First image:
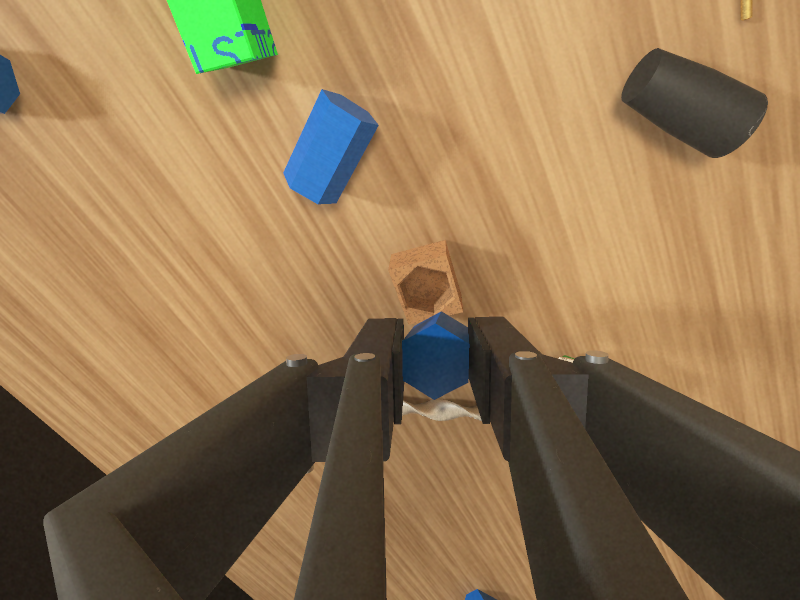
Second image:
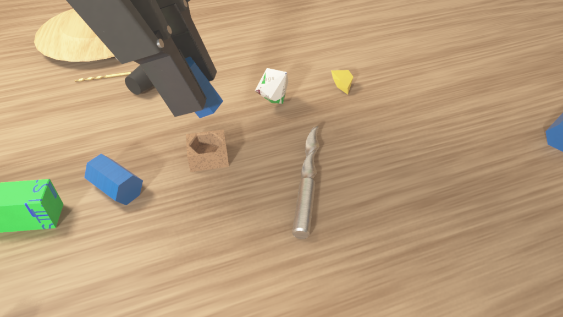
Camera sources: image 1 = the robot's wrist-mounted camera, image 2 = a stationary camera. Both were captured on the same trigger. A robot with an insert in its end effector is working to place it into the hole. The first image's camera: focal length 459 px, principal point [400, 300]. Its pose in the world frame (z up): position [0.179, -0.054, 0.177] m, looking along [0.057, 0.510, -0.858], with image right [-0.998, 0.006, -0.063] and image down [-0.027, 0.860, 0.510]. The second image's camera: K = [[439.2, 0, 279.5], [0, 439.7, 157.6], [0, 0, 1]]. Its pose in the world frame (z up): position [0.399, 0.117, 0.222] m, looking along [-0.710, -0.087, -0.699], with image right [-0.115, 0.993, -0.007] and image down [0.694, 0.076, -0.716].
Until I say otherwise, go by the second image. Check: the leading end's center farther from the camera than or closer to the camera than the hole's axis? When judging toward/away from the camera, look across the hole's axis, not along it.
Farther
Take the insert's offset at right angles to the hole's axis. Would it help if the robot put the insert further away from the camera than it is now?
No
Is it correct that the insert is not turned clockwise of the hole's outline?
No
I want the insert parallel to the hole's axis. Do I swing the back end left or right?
Right
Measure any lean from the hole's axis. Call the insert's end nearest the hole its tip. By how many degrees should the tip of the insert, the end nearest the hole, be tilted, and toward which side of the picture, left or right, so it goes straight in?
26.0° to the left
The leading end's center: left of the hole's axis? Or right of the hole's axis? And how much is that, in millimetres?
Right, 6 mm
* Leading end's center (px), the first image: [440, 342]
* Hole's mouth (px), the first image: [426, 291]
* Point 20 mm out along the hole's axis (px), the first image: [425, 318]
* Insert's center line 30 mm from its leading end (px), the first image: [435, 359]
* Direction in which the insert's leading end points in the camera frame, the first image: [0.14, -0.08, 0.99]
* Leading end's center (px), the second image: [209, 106]
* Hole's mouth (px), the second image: [205, 142]
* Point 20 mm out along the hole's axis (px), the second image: [202, 120]
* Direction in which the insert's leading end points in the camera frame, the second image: [0.45, 0.62, 0.65]
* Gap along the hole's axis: 28 mm
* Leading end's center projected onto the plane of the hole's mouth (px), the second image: [214, 137]
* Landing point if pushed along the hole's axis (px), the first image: [439, 301]
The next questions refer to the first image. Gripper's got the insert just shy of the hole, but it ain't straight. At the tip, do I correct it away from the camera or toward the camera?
Toward
